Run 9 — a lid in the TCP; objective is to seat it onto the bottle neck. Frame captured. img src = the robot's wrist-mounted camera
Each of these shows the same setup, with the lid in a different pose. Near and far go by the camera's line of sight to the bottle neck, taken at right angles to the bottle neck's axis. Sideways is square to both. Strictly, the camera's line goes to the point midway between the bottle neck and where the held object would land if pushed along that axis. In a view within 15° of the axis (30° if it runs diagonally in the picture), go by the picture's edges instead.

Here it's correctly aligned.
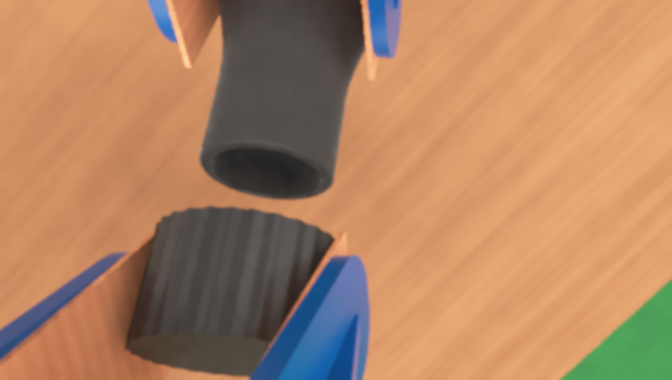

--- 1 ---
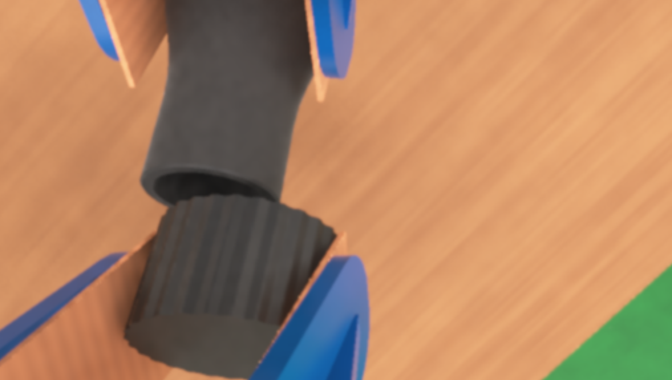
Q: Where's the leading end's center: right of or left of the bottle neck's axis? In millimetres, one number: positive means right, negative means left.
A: 7.3
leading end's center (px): (256,241)
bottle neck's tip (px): (211,196)
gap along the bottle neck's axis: 6.8 mm
